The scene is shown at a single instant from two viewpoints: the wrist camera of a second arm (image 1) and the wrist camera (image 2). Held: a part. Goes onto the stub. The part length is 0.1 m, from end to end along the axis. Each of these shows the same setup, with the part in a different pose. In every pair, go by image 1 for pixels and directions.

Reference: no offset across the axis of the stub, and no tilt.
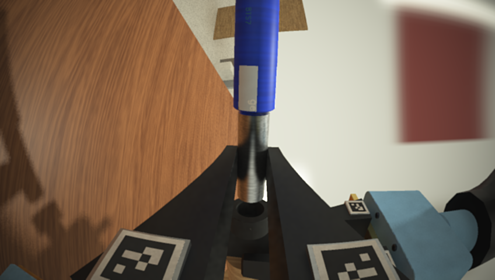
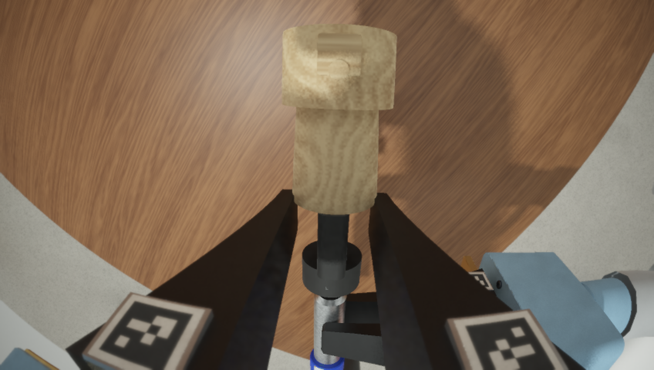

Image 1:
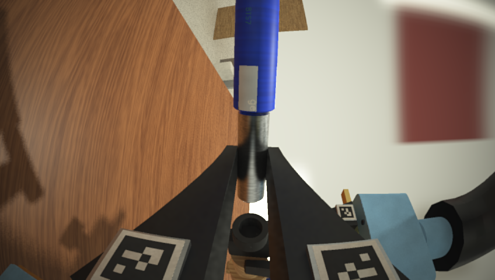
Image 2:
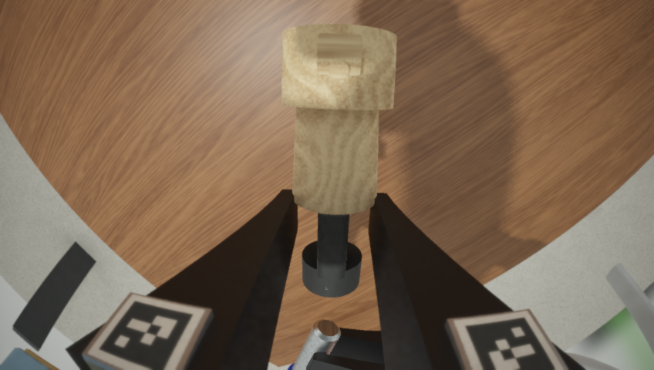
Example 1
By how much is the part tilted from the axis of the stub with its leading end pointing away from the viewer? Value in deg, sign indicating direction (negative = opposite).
-17
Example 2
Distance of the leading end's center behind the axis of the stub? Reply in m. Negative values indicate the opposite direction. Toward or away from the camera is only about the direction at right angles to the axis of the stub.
0.0095
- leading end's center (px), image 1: (250, 227)
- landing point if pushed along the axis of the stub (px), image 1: (252, 188)

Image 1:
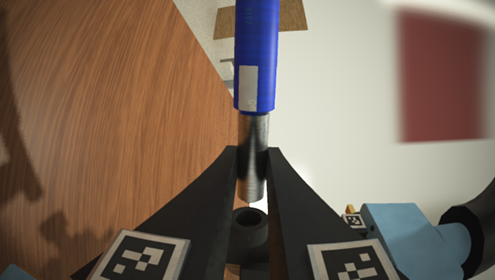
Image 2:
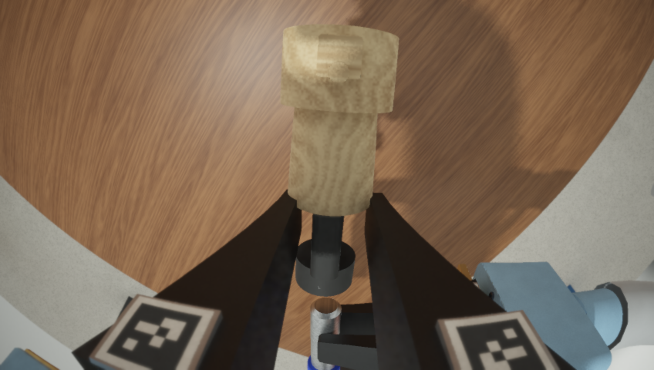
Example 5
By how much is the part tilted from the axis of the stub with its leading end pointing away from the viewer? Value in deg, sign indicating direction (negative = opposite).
2
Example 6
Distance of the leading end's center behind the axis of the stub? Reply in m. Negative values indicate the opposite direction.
0.0014
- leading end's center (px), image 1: (248, 218)
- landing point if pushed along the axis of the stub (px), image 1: (249, 195)

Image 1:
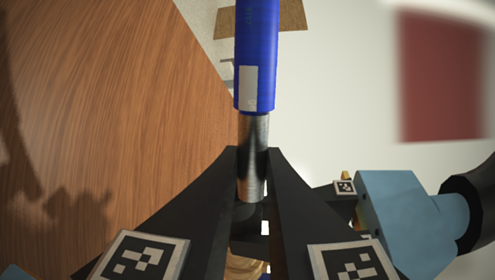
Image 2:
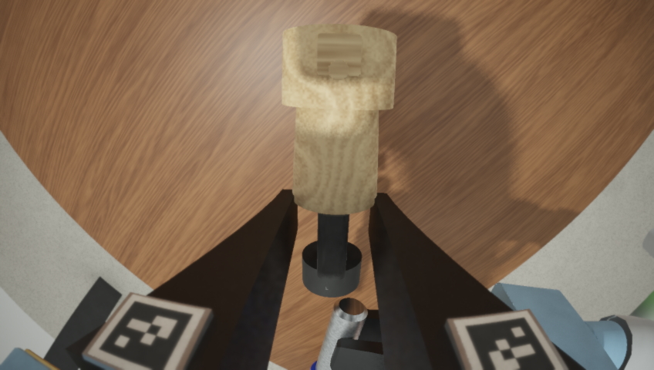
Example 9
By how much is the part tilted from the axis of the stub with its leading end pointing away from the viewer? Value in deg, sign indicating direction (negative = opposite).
-9
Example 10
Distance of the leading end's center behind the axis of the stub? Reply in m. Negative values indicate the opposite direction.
0.0116
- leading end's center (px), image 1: (234, 192)
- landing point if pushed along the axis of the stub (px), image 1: (234, 186)

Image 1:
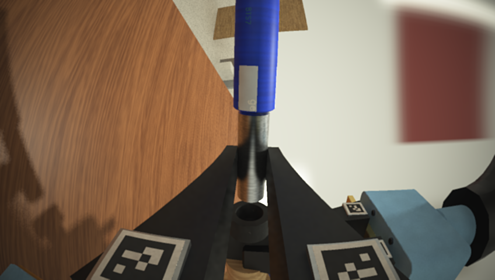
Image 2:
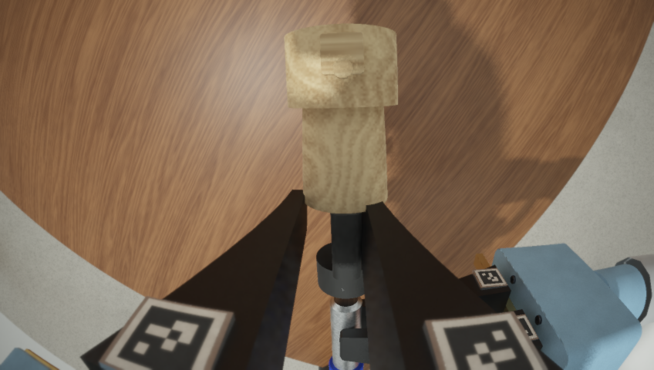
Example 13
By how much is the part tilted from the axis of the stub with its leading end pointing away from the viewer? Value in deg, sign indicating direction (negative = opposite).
0
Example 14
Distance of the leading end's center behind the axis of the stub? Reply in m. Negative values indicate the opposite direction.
-0.0003
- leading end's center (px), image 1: (249, 212)
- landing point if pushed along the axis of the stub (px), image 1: (250, 197)

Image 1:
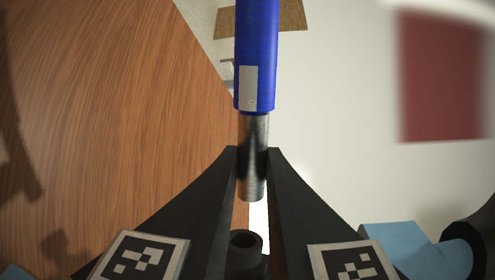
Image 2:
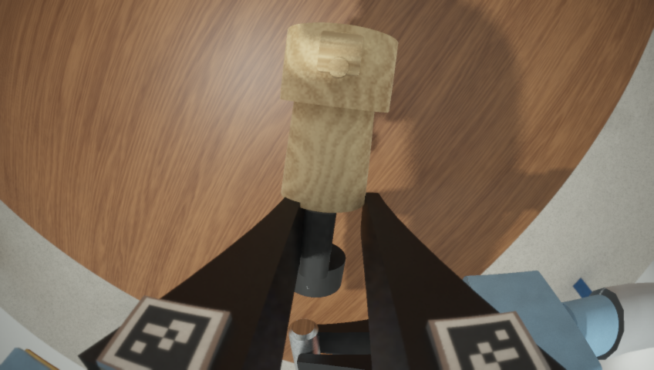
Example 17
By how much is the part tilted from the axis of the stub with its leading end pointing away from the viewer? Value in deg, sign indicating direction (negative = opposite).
9
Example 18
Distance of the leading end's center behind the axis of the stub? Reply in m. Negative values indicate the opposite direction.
-0.0063
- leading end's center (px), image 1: (243, 240)
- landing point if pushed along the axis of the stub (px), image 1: (243, 203)
